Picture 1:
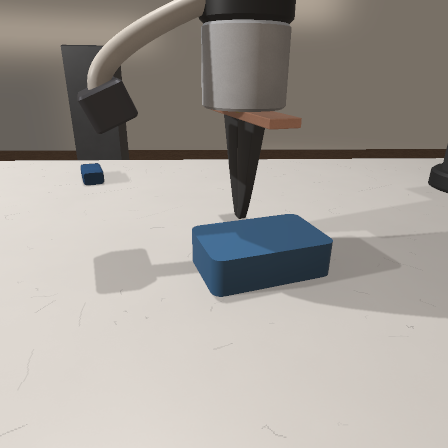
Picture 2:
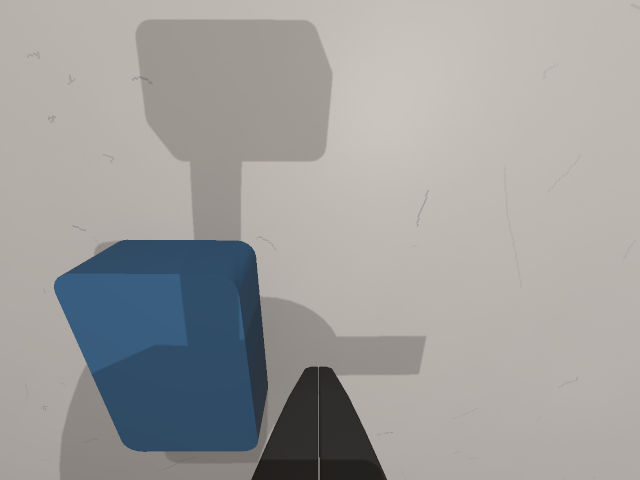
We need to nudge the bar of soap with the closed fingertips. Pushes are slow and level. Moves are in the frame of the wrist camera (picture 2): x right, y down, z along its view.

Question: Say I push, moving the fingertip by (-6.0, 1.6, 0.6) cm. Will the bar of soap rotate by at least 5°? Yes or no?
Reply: Yes
